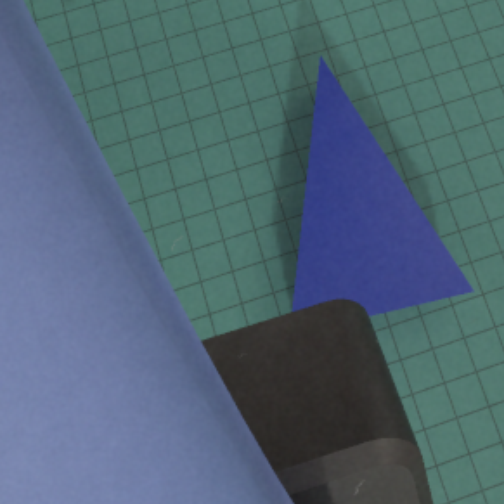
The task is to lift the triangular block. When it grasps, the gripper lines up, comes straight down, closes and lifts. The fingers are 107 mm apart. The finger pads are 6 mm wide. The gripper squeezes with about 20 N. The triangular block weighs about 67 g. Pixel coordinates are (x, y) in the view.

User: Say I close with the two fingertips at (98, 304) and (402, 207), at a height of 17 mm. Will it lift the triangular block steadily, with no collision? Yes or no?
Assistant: No
